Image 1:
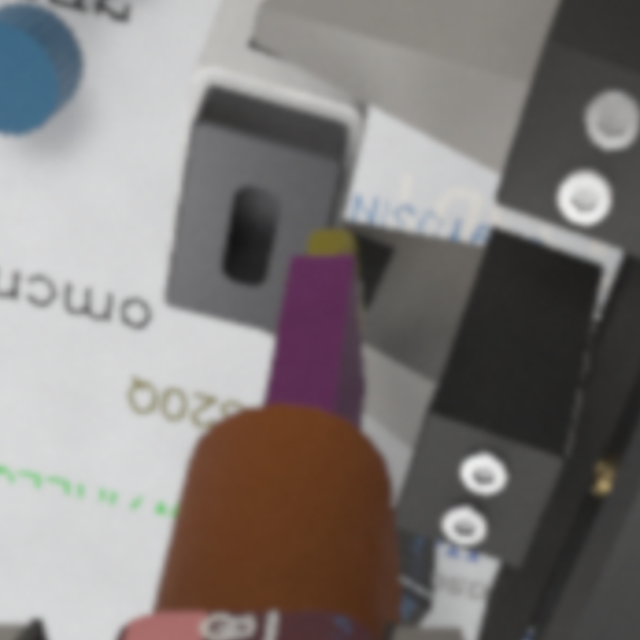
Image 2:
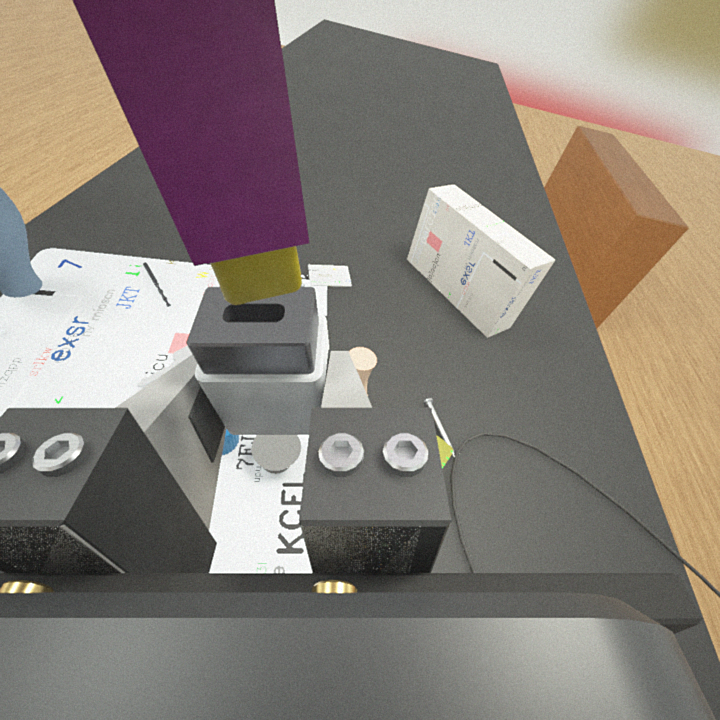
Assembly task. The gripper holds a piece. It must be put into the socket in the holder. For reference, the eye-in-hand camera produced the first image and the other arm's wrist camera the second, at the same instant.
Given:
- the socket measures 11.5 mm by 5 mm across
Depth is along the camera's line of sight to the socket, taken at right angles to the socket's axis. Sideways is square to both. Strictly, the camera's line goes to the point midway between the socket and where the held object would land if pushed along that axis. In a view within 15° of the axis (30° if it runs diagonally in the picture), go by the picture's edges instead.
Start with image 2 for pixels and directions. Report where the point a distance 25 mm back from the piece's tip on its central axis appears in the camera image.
(204, 82)
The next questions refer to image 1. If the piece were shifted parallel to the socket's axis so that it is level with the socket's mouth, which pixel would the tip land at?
(347, 208)
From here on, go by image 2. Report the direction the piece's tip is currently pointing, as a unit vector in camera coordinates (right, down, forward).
[0.01, 0.60, 0.80]
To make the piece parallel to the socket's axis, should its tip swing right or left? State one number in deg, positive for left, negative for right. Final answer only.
1
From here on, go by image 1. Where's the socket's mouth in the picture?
(250, 237)
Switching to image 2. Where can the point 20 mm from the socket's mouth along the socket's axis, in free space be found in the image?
(223, 216)
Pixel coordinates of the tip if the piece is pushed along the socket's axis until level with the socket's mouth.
(280, 350)
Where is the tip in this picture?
(263, 288)
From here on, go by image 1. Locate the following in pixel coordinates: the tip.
(336, 278)
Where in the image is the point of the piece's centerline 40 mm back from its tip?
(297, 554)
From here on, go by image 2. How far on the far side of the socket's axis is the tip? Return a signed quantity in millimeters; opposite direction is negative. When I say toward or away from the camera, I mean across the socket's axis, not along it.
-10.5
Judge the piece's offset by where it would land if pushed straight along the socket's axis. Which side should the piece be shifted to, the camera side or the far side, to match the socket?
The far side, 10.5 mm.
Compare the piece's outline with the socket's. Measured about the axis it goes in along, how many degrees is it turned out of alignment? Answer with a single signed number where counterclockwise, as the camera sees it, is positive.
+17 degrees
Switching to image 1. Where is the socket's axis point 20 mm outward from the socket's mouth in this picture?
(224, 340)
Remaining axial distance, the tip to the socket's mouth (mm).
14.2 mm
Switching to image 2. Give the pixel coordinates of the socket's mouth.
(254, 312)
